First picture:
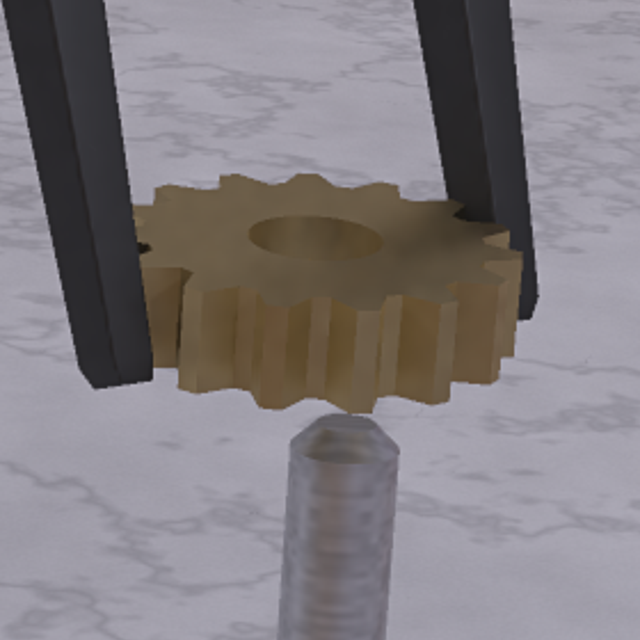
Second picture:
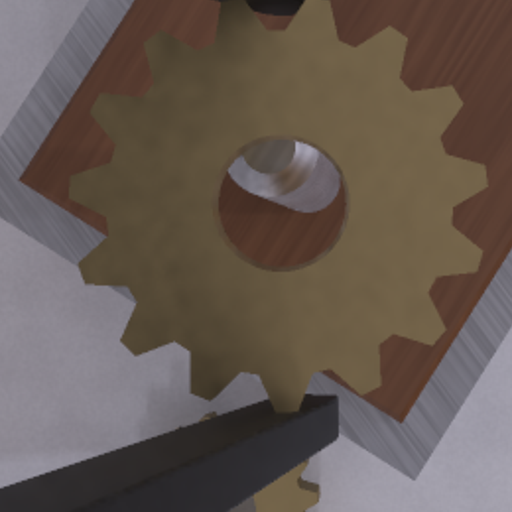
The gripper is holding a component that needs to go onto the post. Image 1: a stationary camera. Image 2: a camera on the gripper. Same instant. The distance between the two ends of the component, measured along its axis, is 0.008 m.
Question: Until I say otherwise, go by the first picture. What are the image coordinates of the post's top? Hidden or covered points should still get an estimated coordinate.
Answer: (346, 423)

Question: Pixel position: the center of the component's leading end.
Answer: (308, 335)

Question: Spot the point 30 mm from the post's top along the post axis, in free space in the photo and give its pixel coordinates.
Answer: (371, 63)

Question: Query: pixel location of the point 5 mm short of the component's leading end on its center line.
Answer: (312, 276)

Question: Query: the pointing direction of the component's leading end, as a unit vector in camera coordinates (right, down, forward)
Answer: [-0.08, 0.96, 0.27]

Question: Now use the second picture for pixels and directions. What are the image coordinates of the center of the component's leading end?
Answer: (282, 203)

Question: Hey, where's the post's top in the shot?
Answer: (268, 147)

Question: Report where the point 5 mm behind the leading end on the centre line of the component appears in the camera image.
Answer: (281, 203)

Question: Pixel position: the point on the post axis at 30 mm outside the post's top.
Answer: (228, 113)

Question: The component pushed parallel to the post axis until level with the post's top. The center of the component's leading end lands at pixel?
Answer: (289, 206)

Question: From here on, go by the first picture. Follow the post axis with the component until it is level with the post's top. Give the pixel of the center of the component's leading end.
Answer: (301, 437)

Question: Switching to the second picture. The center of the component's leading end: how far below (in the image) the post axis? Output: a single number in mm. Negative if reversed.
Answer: 5.4

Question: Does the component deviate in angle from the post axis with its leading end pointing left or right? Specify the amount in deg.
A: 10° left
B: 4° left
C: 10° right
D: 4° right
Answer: B

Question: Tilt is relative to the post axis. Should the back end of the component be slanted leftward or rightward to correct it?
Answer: It should be slanted leftward.

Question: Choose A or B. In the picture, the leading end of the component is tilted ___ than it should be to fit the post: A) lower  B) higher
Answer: B

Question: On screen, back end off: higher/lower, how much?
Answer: Lower, 2°

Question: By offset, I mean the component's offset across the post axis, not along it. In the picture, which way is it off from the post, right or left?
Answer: right

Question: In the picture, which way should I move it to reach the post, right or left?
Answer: left

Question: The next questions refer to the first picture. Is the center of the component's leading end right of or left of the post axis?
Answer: left

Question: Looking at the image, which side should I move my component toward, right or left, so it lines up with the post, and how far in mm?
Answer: Right, 3.5 mm
